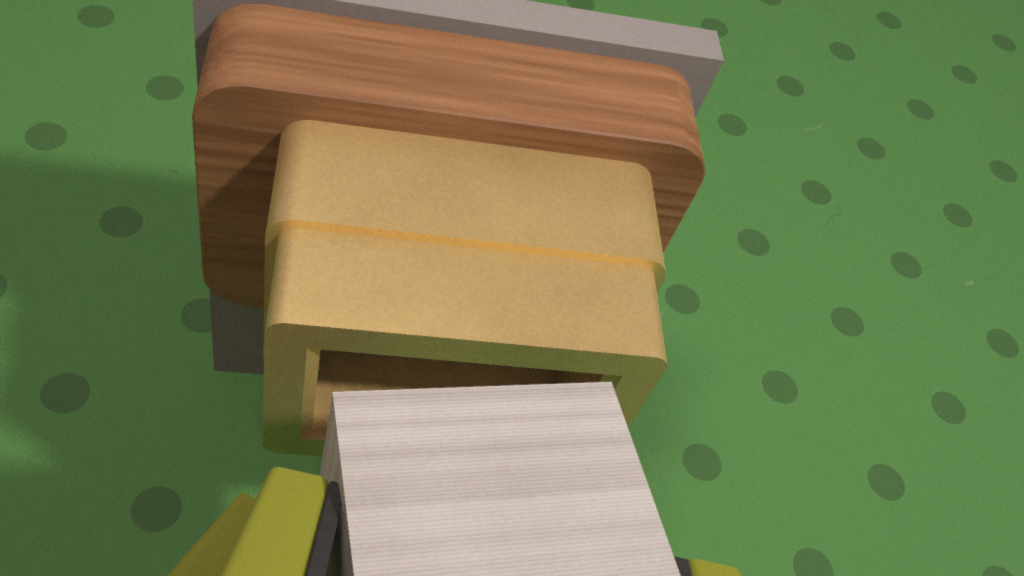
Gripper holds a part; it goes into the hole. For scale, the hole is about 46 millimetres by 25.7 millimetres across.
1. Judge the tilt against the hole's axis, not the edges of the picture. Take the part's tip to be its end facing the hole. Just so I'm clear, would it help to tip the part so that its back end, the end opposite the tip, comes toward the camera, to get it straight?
No

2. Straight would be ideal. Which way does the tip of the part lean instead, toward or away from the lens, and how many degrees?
Away from the lens, 6°

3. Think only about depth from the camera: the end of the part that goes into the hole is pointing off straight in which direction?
Away from the camera

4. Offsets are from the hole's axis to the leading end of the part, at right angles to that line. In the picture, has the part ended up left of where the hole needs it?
No

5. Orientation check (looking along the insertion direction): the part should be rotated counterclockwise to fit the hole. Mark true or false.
True

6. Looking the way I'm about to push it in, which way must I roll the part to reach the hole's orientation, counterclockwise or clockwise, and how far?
Counterclockwise, 2°.

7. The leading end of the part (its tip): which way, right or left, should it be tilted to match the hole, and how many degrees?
Right, 10°

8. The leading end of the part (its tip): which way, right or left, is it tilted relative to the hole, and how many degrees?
Left, 10°

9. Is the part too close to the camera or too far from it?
Too close

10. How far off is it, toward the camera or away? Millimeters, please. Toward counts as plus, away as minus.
+19.5 mm
